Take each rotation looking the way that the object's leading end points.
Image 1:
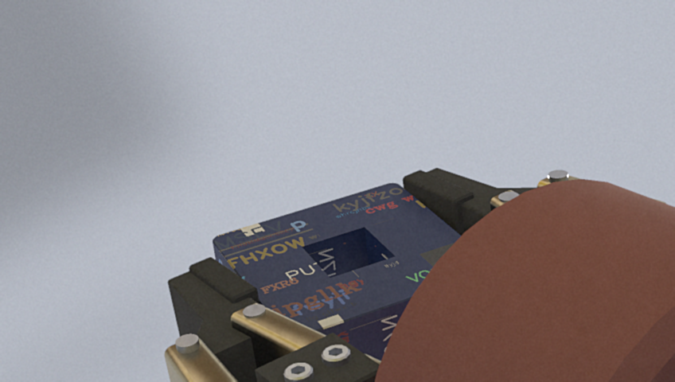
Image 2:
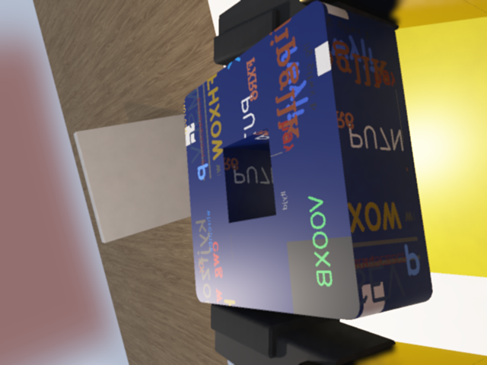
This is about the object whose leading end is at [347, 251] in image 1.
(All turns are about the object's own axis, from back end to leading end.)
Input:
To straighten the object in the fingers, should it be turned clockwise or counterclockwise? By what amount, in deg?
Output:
10° clockwise

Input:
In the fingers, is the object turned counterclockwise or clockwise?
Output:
Counterclockwise

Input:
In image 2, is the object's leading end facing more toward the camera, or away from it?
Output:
Away
